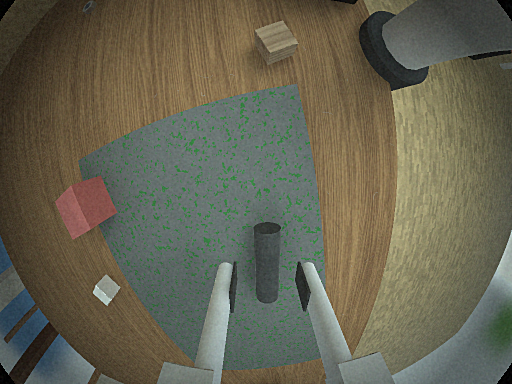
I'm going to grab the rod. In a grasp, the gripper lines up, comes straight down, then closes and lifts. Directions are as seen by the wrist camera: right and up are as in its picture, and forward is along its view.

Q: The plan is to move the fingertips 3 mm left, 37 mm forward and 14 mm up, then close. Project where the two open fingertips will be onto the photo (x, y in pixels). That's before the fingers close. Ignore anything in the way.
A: (236, 240) and (285, 240)

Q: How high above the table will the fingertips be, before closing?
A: 19 mm

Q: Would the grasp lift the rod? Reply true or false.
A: false
